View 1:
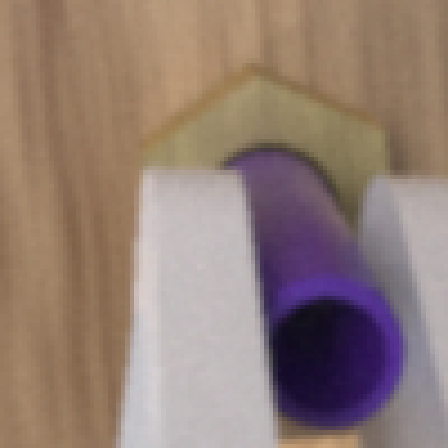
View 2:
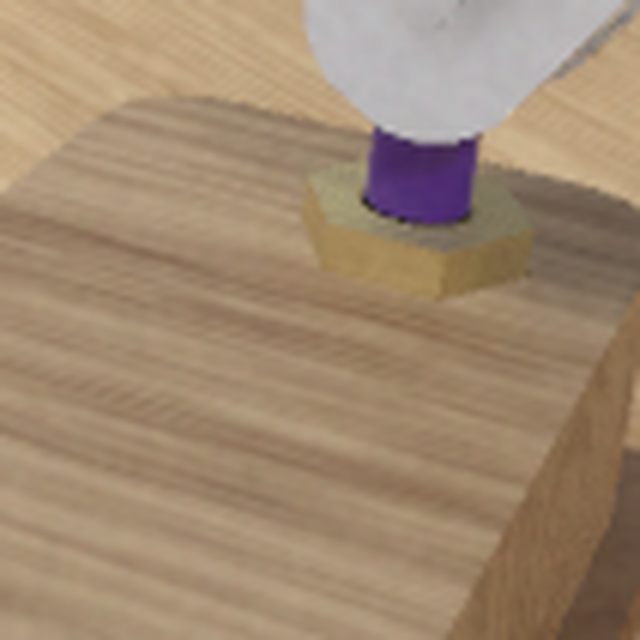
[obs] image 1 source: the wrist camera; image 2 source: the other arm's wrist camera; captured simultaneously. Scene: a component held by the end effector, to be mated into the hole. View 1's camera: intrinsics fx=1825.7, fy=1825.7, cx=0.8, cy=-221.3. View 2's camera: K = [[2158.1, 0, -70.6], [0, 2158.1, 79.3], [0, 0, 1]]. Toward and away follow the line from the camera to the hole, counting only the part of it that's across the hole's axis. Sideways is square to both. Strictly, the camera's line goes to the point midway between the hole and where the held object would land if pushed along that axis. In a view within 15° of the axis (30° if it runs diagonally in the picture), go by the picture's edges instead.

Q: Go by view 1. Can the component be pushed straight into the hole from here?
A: Yes. It's lined up and straight, so slide it straight in.
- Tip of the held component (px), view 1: [268, 213]
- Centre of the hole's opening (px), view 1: [270, 212]
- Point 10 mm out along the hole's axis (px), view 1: [293, 266]
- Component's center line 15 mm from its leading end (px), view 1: [303, 297]
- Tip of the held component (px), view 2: [417, 199]
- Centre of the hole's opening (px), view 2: [417, 200]
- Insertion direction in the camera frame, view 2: [-0.04, 0.93, 0.38]
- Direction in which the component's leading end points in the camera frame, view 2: [-0.04, 0.93, 0.38]
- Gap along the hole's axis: 0.2 mm
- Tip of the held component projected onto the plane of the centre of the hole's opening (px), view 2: [417, 201]
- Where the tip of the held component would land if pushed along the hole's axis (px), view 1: [268, 212]
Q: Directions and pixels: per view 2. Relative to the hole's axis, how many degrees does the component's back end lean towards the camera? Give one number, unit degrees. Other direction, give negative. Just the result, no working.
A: 0
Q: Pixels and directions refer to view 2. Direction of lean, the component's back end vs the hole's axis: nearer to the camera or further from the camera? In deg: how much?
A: 0°
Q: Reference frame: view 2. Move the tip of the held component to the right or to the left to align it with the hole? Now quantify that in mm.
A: Right, 0.1 mm
